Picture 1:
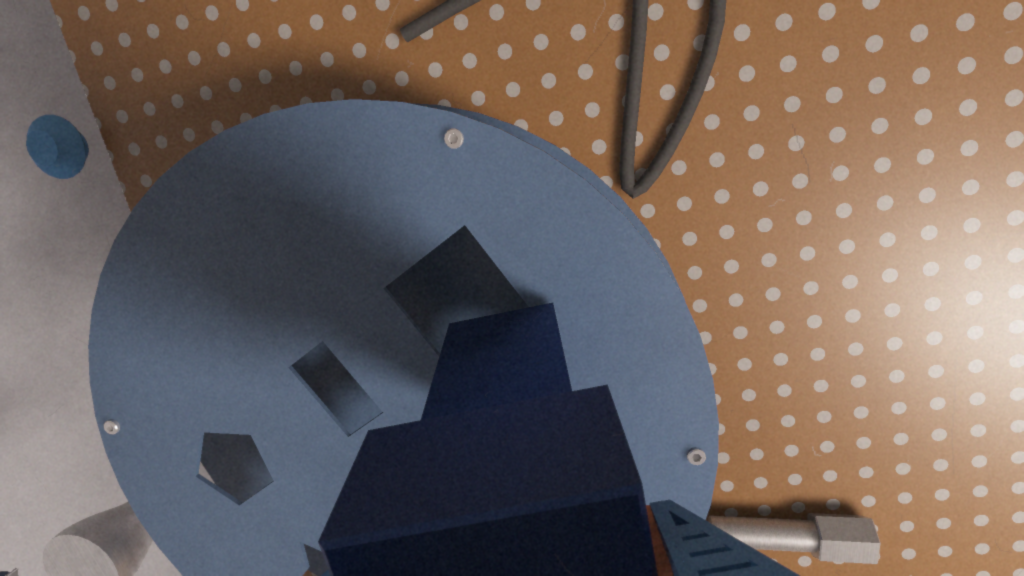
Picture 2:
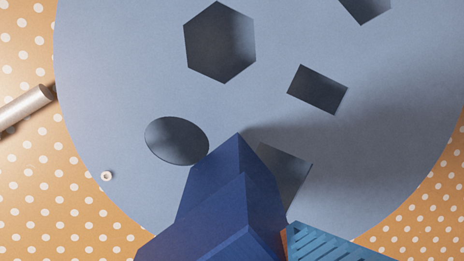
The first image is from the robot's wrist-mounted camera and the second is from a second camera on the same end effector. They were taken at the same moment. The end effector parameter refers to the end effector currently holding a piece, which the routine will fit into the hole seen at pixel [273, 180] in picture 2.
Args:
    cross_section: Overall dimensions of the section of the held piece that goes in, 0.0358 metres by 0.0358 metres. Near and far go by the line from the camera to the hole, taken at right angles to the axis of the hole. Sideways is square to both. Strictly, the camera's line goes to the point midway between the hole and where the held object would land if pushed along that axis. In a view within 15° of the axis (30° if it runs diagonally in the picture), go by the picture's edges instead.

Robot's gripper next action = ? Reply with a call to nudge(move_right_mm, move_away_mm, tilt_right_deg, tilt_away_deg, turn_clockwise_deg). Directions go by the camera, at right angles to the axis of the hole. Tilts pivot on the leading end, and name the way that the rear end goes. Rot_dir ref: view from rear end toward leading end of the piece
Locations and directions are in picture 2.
nudge(19.3, 19.8, 9, 1, -26)
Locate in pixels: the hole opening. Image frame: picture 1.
(457, 300)
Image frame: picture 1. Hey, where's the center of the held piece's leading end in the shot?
(511, 359)
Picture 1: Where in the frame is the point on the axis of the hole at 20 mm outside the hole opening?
(442, 319)
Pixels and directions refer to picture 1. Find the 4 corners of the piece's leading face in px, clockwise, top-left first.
(453, 324), (550, 305), (568, 393), (475, 411)
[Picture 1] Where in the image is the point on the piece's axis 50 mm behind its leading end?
(511, 435)
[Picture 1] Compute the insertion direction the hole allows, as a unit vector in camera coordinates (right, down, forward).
[0.15, -0.28, 0.95]
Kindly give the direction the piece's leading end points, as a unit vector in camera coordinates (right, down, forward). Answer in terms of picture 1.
[0.00, -0.29, 0.96]
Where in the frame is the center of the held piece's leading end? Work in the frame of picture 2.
(232, 171)
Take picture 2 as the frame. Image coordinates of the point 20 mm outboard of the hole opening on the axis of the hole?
(282, 193)
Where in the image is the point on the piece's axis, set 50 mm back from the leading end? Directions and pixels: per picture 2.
(232, 215)
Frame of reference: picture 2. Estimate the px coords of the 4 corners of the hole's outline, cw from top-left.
(260, 141), (313, 164), (286, 216), (233, 196)
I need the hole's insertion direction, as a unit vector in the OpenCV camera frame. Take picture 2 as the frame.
[-0.14, -0.23, 0.96]
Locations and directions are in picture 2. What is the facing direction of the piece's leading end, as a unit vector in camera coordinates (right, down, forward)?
[0.00, -0.29, 0.96]
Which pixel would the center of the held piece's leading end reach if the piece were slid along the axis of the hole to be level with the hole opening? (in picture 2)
(232, 169)
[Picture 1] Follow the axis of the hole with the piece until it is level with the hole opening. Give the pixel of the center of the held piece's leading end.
(513, 355)
